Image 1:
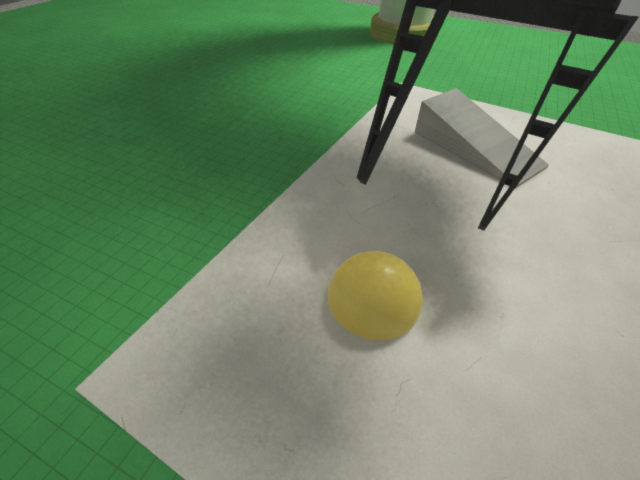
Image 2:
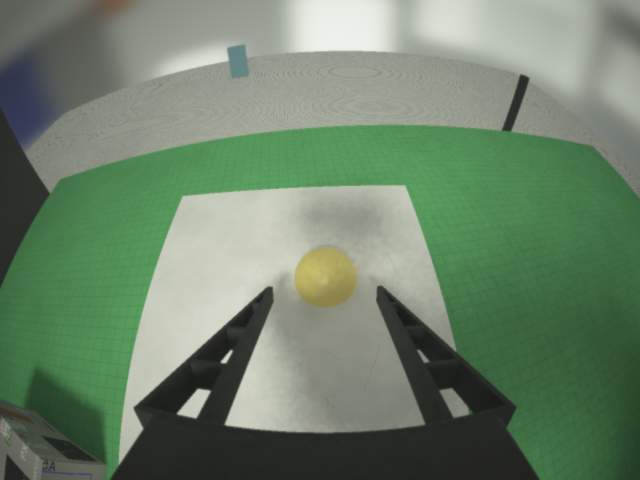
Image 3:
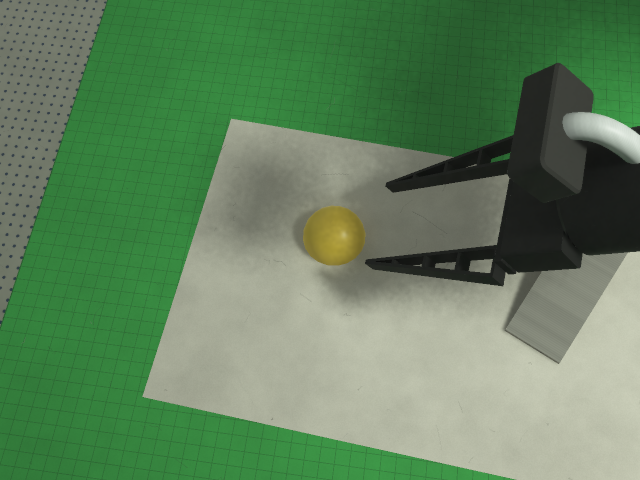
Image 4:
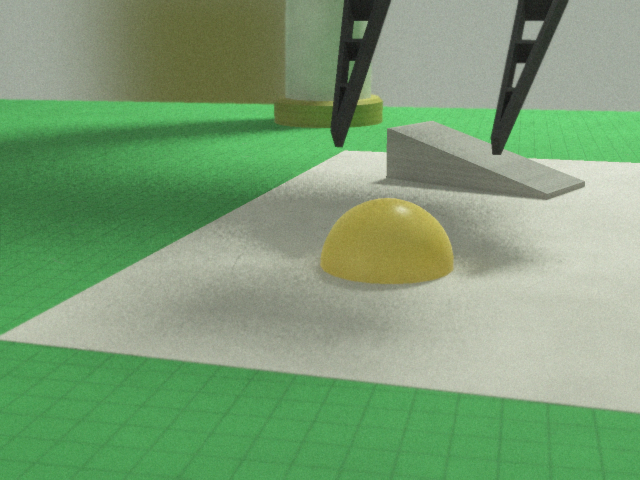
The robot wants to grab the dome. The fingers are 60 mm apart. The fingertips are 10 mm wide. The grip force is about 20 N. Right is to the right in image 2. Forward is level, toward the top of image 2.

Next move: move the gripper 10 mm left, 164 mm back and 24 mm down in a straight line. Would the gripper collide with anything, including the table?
Yes.
